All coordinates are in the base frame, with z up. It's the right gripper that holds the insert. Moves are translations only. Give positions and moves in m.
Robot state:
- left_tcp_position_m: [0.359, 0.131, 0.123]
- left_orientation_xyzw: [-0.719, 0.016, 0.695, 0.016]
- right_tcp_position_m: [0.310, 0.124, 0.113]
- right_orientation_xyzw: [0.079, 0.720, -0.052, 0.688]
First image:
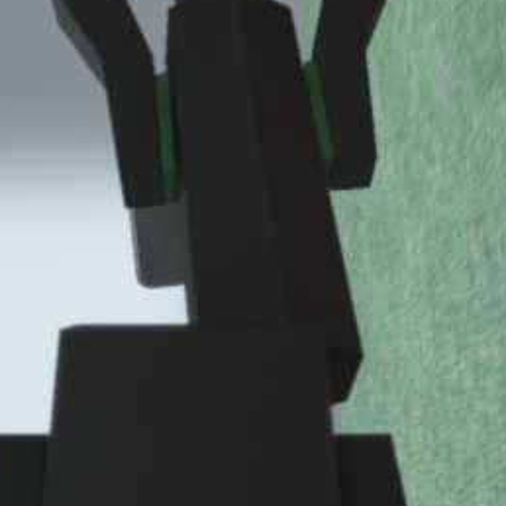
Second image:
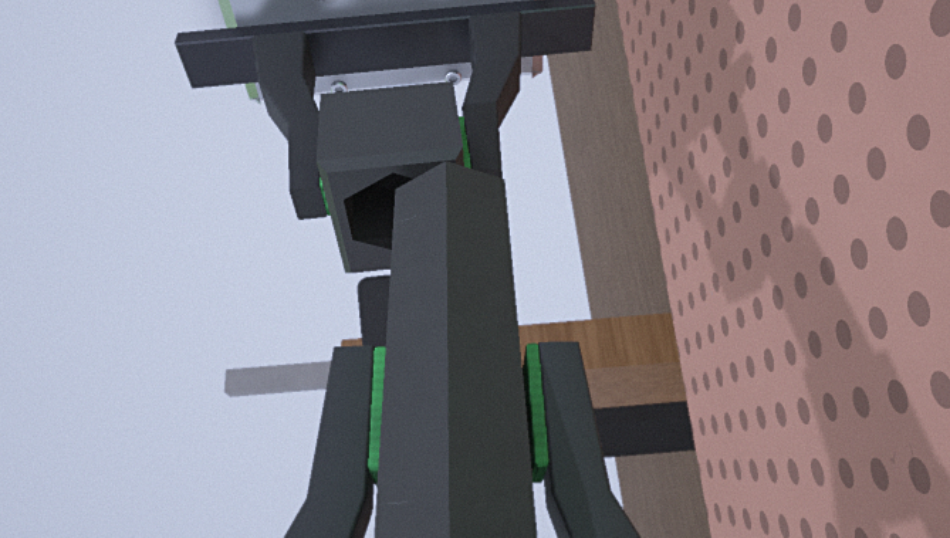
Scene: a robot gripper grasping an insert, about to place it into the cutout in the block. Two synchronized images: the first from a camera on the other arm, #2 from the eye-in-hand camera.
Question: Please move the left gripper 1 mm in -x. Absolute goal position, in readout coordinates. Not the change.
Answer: [0.358, 0.131, 0.123]
